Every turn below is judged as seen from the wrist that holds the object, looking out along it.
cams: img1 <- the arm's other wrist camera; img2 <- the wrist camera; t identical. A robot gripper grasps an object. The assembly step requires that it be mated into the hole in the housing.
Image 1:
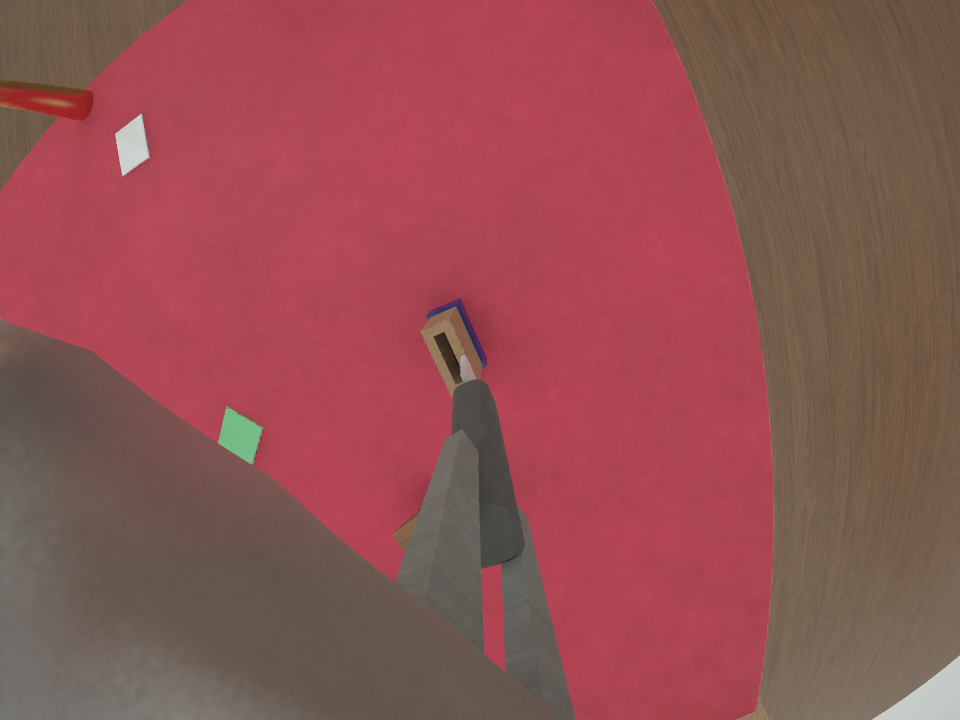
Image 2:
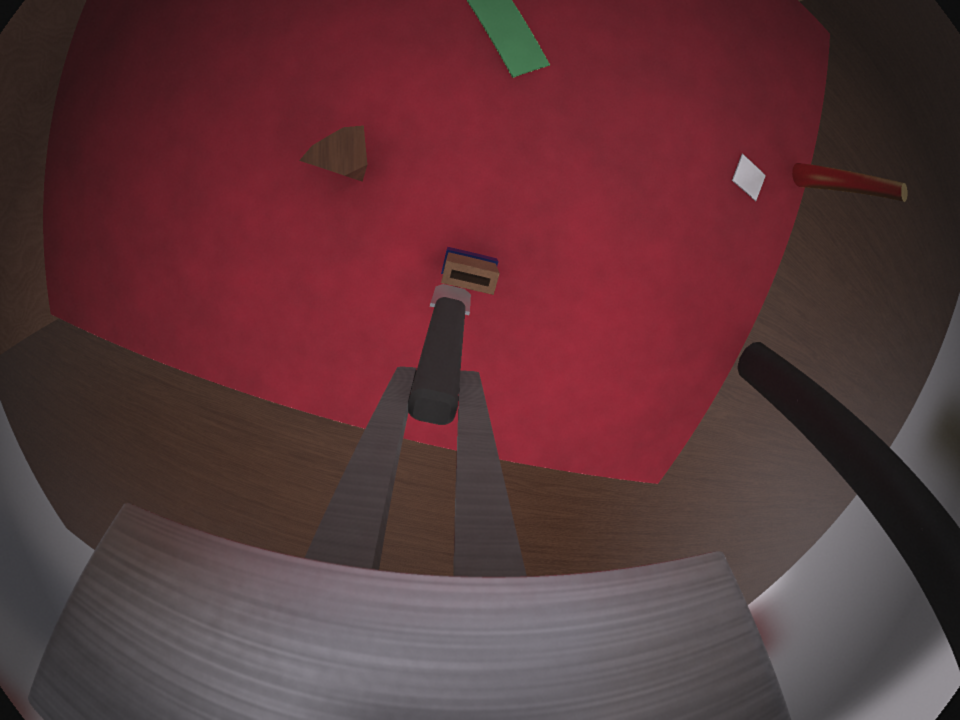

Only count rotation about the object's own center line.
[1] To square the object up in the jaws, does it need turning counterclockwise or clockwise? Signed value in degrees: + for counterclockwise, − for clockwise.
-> 10
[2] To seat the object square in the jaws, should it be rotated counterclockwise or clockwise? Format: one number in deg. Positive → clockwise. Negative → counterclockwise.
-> -10
